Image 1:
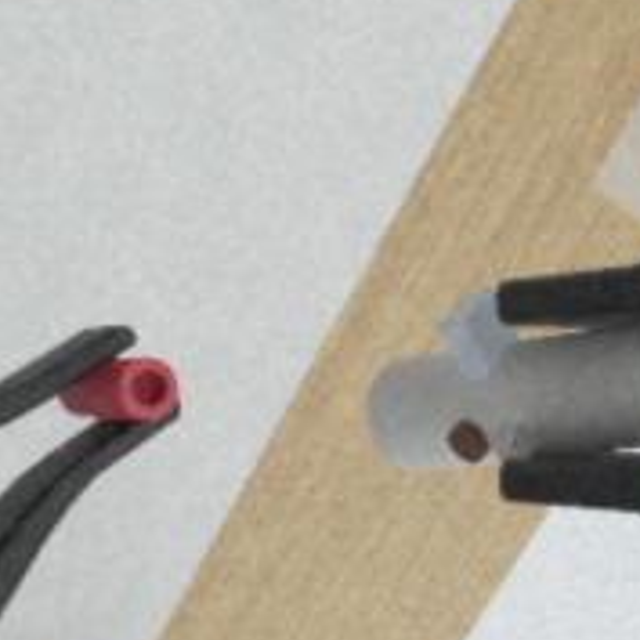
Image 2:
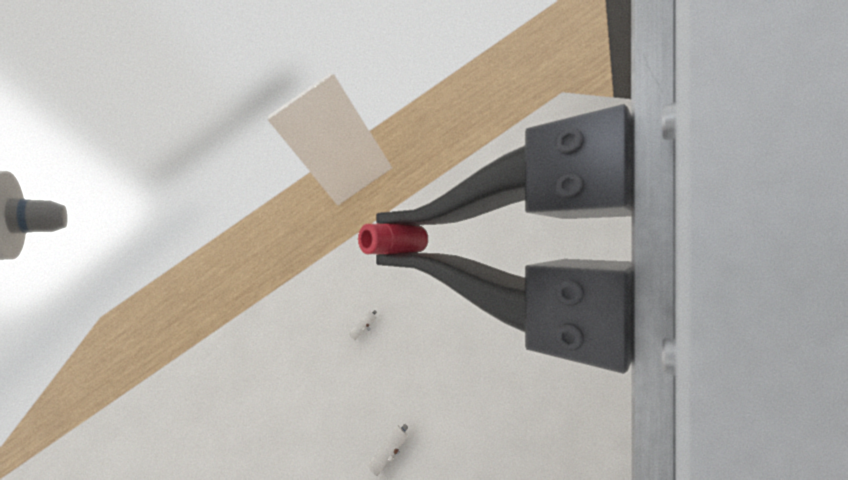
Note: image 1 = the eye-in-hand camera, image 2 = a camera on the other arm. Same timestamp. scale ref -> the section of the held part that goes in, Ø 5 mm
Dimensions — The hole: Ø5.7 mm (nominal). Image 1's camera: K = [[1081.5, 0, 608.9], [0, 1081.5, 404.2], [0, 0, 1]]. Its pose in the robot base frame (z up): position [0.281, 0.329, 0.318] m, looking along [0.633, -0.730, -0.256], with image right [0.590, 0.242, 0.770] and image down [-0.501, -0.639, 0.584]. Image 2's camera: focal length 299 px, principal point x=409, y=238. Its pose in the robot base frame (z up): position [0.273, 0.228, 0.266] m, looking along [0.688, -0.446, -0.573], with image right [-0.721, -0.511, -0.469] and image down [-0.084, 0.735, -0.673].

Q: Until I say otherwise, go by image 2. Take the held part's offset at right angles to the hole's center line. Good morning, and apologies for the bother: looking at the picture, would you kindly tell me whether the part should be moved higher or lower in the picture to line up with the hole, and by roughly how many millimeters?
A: Lower, by 3.5 mm
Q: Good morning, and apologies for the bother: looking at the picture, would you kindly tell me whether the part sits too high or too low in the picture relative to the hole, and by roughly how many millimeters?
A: Too high, by 3.5 mm
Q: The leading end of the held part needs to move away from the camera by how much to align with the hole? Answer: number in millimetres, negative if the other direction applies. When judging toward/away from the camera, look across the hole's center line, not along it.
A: 2.0
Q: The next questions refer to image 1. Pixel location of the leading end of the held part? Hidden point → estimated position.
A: x=381, y=417
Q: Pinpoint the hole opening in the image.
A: x=149, y=388
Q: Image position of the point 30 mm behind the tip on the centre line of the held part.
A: x=584, y=392
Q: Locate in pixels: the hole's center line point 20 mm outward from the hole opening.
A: x=213, y=386
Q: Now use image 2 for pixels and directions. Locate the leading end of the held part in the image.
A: x=65, y=216
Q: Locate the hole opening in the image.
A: x=366, y=238
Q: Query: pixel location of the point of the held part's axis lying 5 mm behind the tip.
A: x=12, y=215
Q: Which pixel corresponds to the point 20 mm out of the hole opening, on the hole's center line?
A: x=303, y=239
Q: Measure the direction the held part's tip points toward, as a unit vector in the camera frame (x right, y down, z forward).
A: [0.77, -0.02, 0.64]
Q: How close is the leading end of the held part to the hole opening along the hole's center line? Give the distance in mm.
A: 59.4 mm
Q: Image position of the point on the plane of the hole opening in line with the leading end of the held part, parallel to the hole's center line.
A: x=370, y=227
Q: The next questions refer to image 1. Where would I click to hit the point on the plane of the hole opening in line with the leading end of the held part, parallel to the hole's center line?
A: x=151, y=414
